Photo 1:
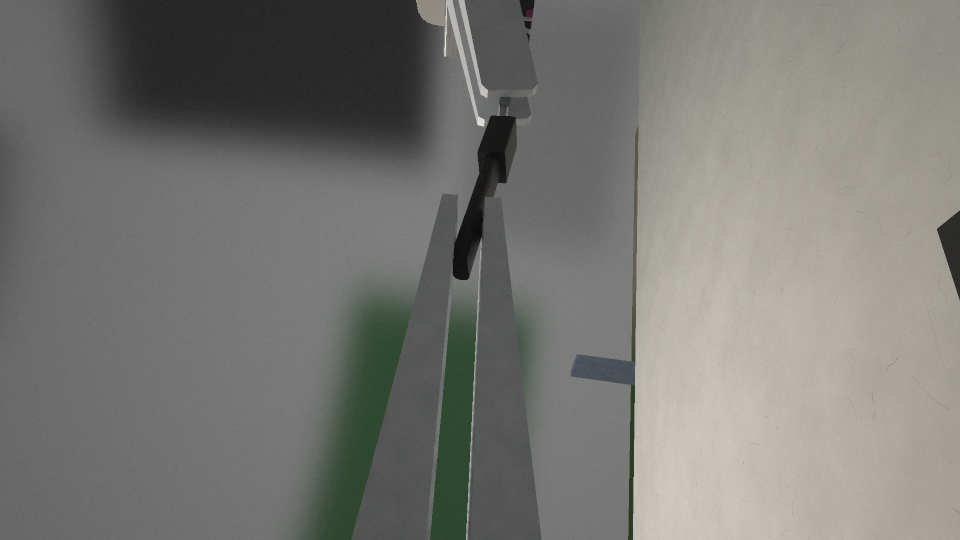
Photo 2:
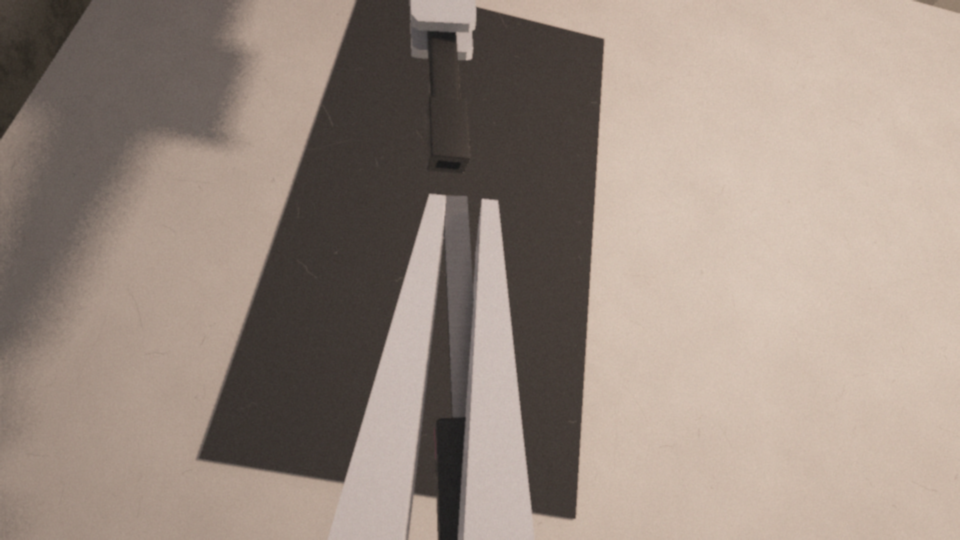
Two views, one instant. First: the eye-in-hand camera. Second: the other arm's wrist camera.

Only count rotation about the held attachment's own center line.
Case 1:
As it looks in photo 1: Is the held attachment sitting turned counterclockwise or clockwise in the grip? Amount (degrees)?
Counterclockwise, 9°
